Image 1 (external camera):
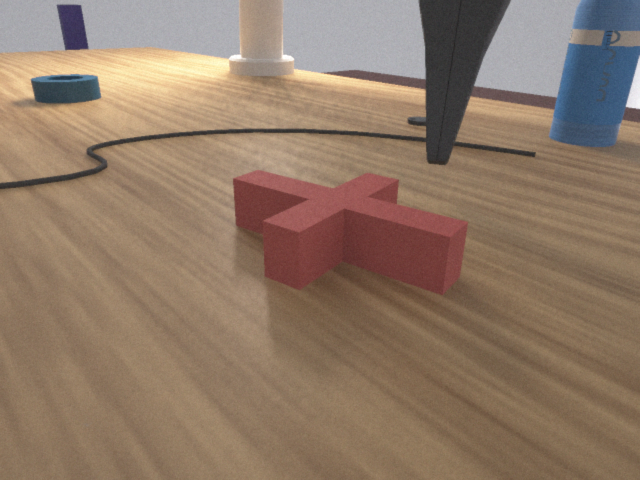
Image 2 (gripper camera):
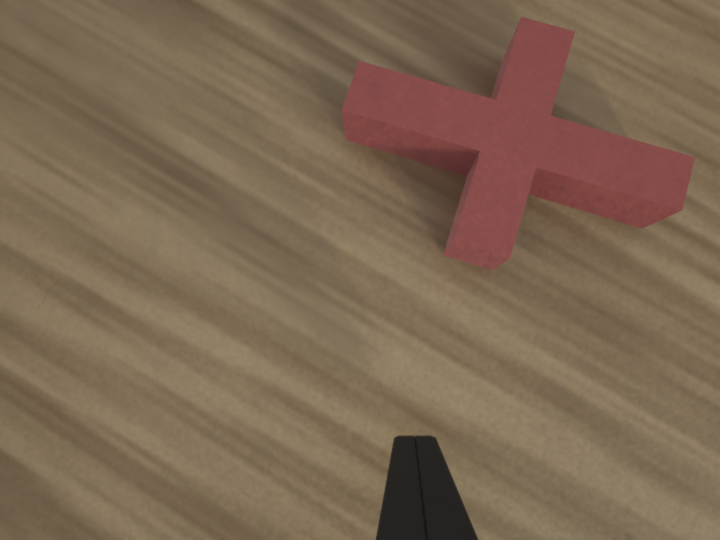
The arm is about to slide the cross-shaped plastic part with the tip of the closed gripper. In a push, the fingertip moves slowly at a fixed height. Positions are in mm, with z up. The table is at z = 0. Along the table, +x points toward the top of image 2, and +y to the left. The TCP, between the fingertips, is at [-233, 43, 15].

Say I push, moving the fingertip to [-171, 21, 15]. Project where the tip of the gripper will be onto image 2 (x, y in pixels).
[490, 209]

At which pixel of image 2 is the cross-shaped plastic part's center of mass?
[506, 147]

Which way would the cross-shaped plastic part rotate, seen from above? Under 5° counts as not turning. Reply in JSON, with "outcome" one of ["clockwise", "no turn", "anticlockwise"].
{"outcome": "no turn"}

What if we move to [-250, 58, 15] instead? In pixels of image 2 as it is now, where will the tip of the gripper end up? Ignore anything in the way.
[355, 511]

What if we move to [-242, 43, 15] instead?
[414, 481]
